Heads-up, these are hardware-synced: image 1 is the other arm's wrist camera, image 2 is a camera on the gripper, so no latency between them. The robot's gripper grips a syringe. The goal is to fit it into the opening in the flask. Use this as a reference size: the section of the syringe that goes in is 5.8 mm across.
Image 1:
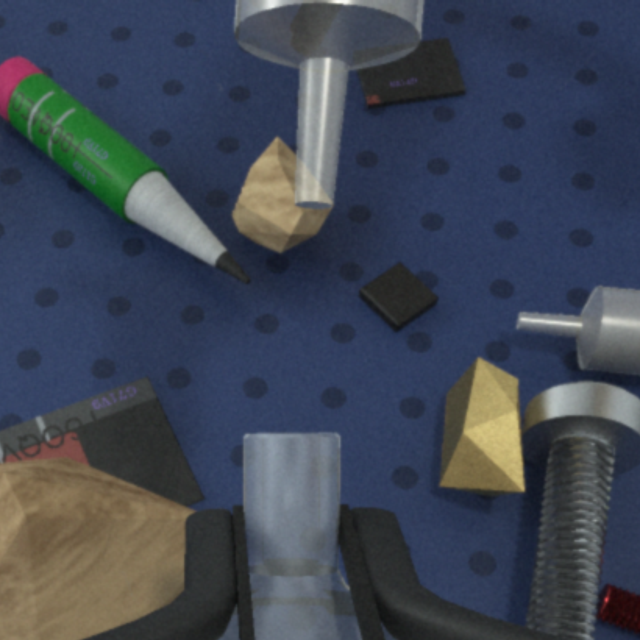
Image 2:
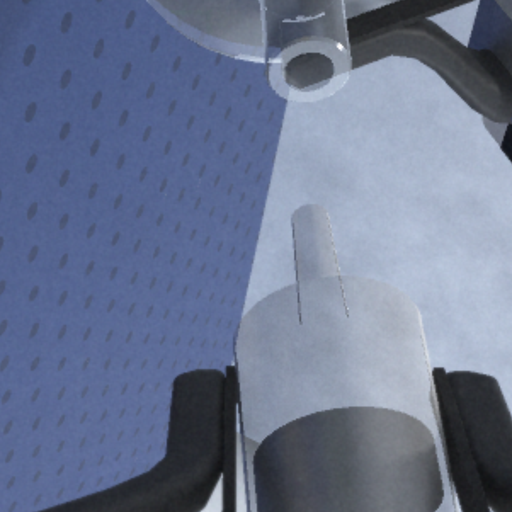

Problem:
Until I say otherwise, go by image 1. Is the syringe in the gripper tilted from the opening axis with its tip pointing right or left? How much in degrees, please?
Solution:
4° left
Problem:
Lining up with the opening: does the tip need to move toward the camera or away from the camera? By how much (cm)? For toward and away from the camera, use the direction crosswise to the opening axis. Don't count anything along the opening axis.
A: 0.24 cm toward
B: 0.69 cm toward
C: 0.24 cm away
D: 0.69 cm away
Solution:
A
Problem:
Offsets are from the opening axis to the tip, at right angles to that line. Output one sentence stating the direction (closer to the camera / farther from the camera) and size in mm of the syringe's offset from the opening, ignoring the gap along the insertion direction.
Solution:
The syringe is 2.4 mm farther from the camera.
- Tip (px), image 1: [313, 205]
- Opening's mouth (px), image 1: [291, 433]
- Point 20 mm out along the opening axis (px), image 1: [291, 266]
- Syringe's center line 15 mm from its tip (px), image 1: [323, 74]
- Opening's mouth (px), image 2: [308, 72]
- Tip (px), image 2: [309, 217]
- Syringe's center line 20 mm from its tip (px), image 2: [327, 345]
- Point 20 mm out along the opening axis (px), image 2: [320, 185]
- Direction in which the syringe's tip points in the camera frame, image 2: [-0.05, -0.86, 0.51]
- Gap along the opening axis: 2.75 cm
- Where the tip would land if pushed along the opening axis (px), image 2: [294, 56]
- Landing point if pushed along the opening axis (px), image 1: [312, 433]
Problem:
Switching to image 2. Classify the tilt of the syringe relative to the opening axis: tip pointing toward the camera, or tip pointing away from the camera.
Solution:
Away
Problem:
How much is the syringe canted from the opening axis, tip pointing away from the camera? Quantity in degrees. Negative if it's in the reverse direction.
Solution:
+4
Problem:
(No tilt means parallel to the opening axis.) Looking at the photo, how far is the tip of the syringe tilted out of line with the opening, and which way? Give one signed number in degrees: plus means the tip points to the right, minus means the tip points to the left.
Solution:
-2°
